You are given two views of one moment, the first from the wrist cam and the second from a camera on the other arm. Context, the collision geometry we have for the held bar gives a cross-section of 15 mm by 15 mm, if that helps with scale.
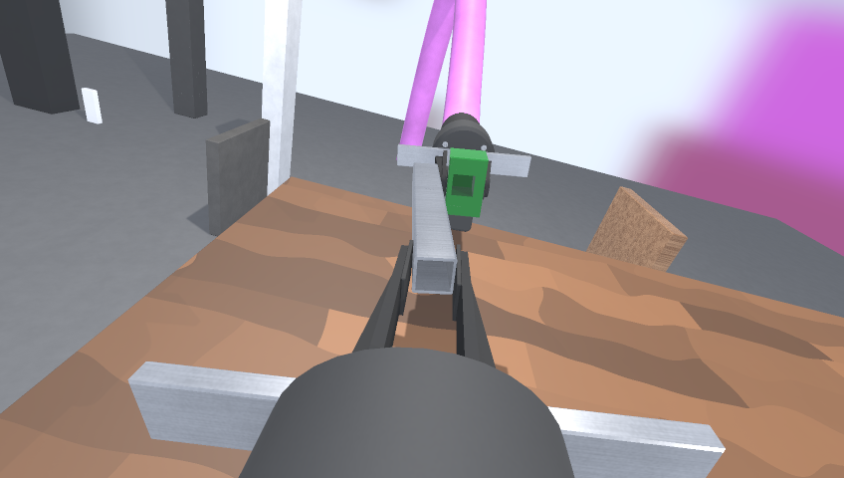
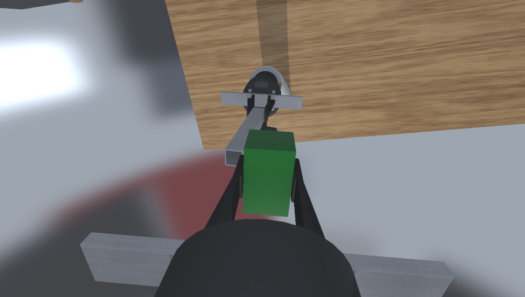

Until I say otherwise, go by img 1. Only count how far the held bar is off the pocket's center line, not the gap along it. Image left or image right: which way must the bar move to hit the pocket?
Image right

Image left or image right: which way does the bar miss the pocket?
Image left

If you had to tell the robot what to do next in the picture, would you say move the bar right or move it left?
I'd say move it right.

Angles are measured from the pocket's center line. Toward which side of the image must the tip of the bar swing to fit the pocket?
Right

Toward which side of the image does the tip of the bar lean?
Left

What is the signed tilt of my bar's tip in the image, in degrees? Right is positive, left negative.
-5.7°

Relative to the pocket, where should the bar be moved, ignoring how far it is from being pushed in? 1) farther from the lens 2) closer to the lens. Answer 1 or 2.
1

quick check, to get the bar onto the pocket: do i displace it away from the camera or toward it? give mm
away from the camera, 14.9 mm

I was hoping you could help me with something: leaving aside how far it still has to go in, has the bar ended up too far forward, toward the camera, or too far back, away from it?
forward
